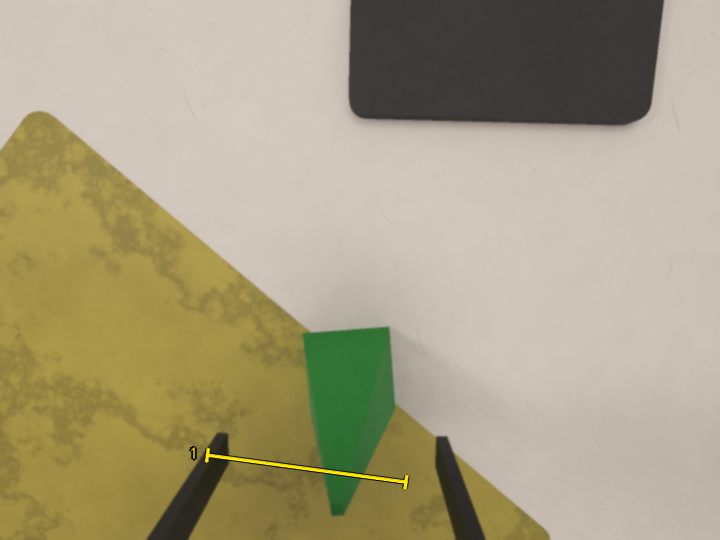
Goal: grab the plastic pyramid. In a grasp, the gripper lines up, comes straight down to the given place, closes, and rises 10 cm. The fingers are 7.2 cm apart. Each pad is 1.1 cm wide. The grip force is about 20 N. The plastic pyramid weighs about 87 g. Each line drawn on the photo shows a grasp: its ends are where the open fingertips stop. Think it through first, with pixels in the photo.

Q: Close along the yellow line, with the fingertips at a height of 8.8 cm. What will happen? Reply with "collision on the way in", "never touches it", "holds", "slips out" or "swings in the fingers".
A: Open fingertips: (207, 455) and (405, 482)
Way in: clear.
The fingers overlap it by 2.2 cm from their tips.
Width at the pads: 1.5 cm
Once gripped, the pads press on it about 10° from head-on.
Weight: about 87 g
Center of mass: (347, 394), 0.2 cm horizontally from the middle of where it's gripped
The pads can hold that.
Answer: holds
